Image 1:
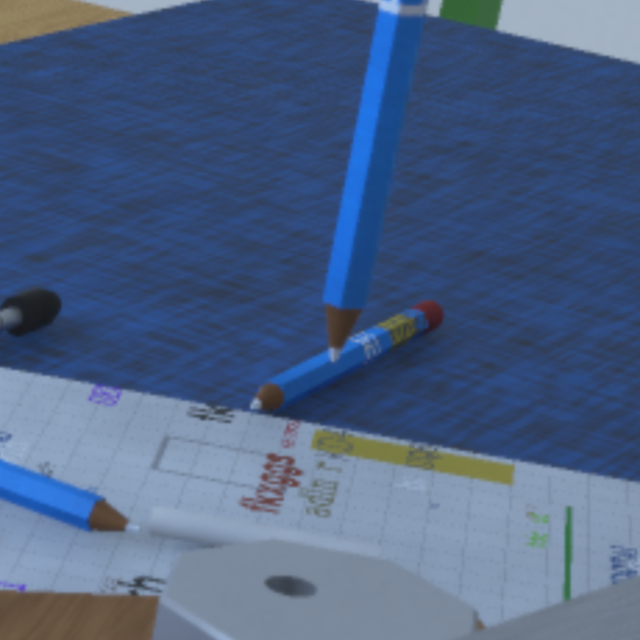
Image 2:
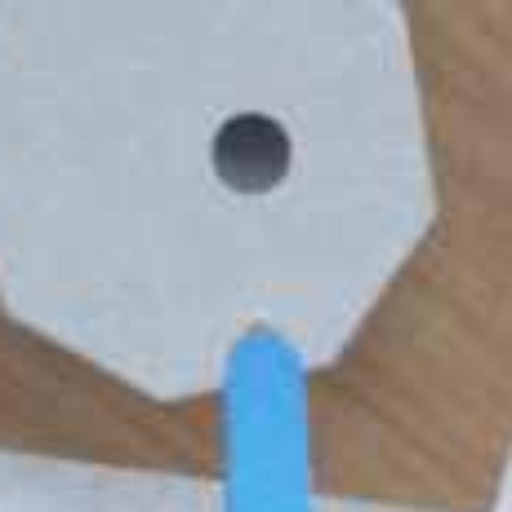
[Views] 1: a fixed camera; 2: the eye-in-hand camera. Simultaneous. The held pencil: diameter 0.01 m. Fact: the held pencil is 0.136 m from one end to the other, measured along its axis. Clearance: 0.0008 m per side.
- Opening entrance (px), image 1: [291, 586]
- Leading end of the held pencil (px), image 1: [333, 361]
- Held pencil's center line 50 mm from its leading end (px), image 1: [379, 126]
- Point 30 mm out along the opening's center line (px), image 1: [317, 458]
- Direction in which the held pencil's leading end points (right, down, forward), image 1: [-0.09, 0.88, 0.47]
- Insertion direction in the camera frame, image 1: [-0.10, 0.88, 0.47]
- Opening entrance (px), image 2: [251, 154]
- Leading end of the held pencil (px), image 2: [260, 318]
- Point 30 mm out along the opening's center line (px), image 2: [255, 246]
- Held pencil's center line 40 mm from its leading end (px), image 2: [266, 485]
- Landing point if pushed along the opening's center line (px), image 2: [253, 148]
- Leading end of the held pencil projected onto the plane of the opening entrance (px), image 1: [287, 586]

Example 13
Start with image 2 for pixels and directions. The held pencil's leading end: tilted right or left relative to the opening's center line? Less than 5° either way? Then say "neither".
neither

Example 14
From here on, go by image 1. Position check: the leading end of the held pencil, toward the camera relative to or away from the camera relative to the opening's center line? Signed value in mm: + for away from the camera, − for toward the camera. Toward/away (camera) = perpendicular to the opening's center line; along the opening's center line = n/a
-0.2
